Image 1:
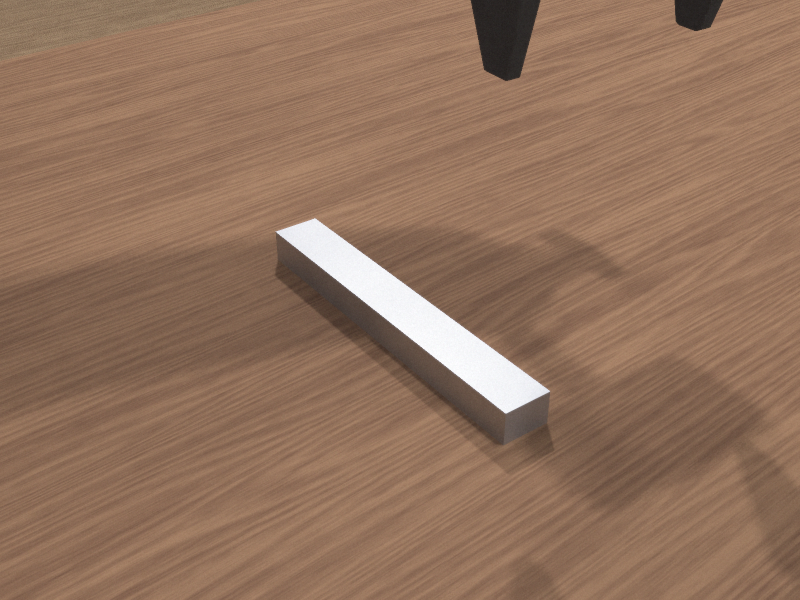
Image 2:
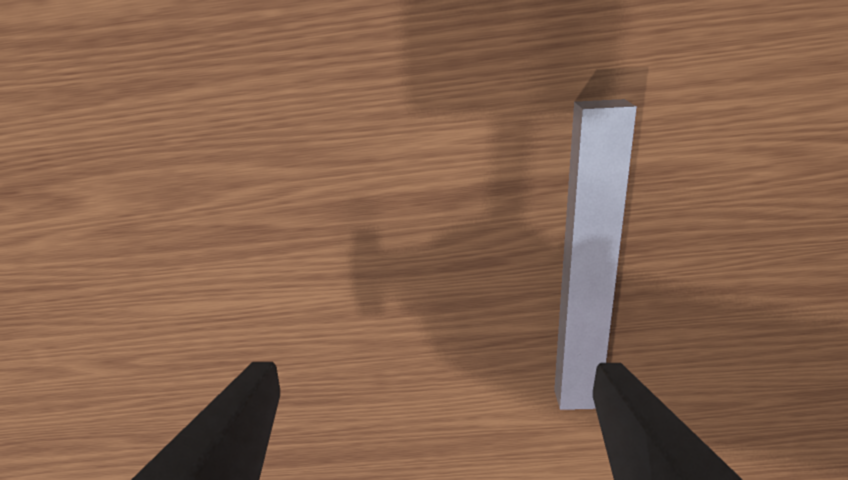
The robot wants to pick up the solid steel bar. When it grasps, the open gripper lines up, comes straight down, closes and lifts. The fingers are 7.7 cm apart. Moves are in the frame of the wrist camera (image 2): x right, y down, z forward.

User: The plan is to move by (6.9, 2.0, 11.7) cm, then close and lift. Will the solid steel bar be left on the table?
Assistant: No

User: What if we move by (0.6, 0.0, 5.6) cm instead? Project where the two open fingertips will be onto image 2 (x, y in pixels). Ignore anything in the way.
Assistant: (339, 336) and (560, 337)

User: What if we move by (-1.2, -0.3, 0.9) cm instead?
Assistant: (242, 357) and (537, 358)
